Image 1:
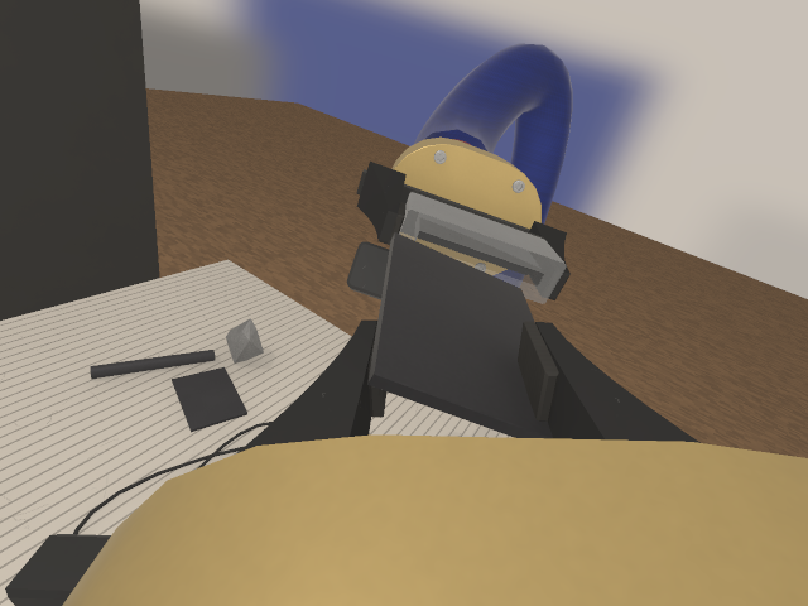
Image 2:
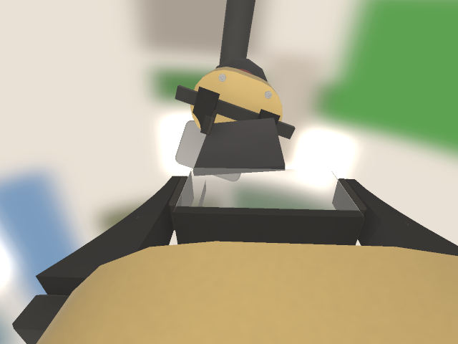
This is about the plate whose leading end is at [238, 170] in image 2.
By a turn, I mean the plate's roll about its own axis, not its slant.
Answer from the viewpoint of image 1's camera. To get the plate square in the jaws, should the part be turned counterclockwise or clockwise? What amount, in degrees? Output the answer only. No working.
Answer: Counterclockwise, 25 degrees
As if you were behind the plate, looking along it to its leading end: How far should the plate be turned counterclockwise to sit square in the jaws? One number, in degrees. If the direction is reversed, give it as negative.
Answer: 25
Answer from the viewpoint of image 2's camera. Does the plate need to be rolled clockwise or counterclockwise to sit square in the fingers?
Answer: Clockwise
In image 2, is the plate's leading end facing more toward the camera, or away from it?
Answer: Toward
